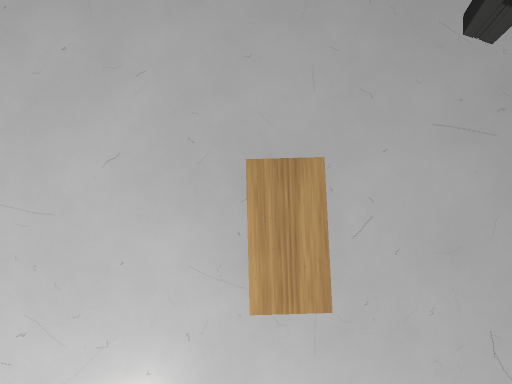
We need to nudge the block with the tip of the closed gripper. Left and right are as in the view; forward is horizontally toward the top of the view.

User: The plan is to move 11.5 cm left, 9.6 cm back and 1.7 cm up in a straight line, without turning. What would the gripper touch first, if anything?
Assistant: Nothing
